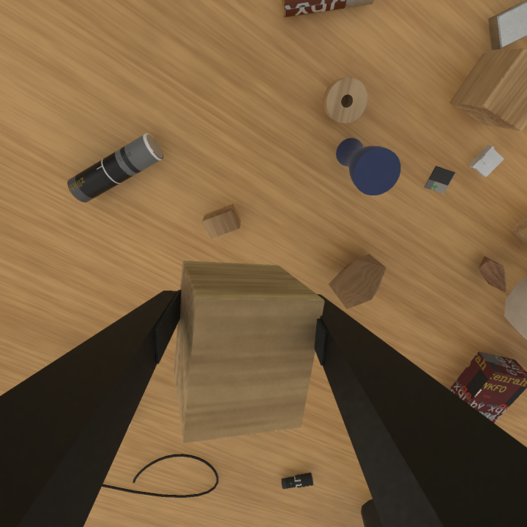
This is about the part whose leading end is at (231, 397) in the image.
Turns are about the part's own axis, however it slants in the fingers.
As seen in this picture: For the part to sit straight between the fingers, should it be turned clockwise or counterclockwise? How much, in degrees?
Clockwise, 16°
